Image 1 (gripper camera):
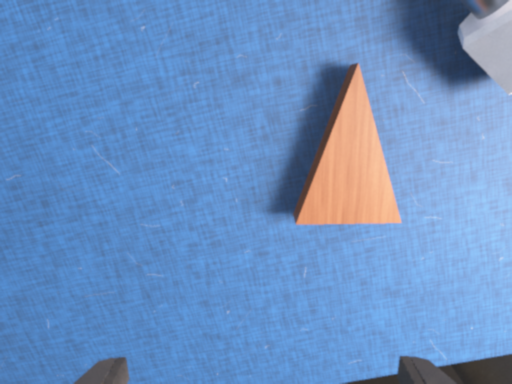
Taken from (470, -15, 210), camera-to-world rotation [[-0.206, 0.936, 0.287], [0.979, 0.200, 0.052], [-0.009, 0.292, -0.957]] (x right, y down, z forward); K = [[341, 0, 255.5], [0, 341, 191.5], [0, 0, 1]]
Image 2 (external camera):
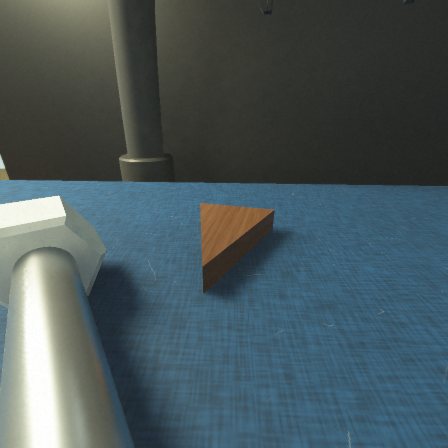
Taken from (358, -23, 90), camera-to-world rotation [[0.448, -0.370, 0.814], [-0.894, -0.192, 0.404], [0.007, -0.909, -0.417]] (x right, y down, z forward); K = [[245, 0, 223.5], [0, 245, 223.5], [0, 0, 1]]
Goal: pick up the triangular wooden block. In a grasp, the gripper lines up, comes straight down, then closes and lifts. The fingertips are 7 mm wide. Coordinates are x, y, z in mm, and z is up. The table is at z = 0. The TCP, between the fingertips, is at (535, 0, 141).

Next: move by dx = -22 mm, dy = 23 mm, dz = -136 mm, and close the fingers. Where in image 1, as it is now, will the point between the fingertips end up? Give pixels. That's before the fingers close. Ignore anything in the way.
(305, 172)

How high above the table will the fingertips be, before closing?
5 mm

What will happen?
A finger hits the triangular wooden block on the way in.

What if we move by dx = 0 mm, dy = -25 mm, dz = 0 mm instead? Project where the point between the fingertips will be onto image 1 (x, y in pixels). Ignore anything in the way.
(164, 349)
